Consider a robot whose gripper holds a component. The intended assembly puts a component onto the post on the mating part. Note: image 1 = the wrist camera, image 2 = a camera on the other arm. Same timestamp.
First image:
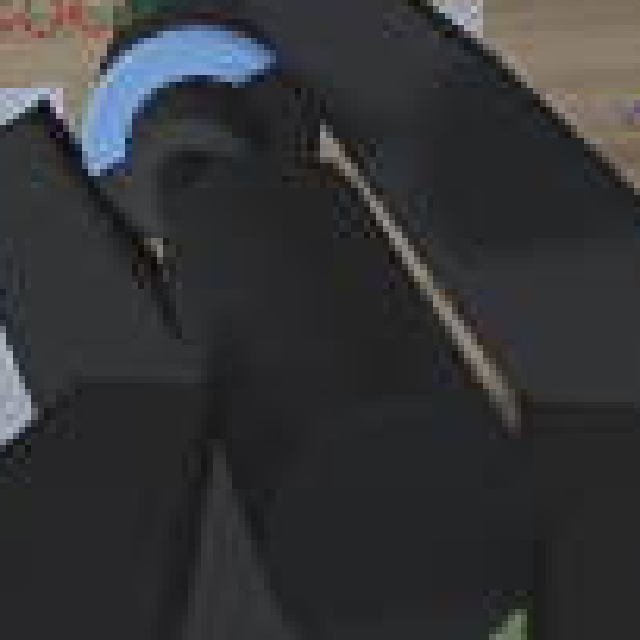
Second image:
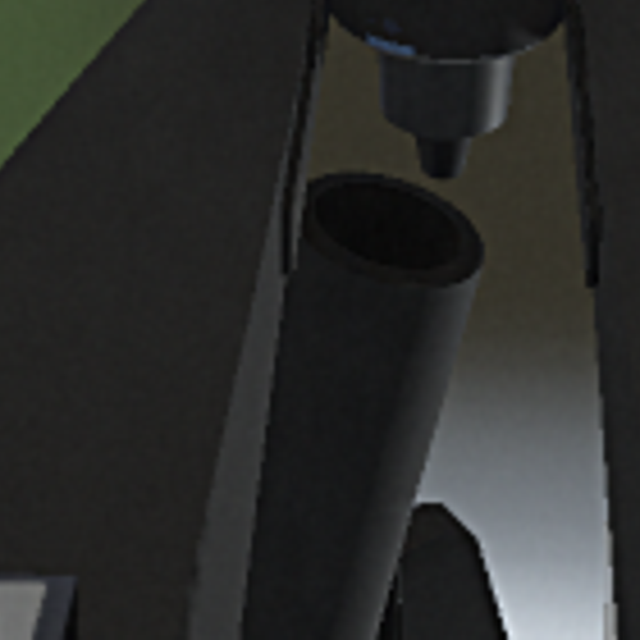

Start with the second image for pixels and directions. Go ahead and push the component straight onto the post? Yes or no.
No. Tilt the component's tail end 13 degrees right, pivoting on its leading end. Move the component 3.9 mm right and 5.0 mm away from the camera. Then slide it straight on.
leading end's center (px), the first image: x=270, y=250
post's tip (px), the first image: x=183, y=212
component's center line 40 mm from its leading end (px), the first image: x=378, y=476
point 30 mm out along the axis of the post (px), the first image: x=136, y=415
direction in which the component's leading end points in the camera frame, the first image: [-0.20, -0.17, 0.96]
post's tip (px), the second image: x=442, y=168
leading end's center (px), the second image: x=388, y=224
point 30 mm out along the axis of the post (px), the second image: x=431, y=516
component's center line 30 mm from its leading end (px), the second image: x=290, y=576
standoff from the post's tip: 1.8 mm
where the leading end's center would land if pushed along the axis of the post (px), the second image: x=389, y=202
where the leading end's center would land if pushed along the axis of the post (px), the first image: x=271, y=240
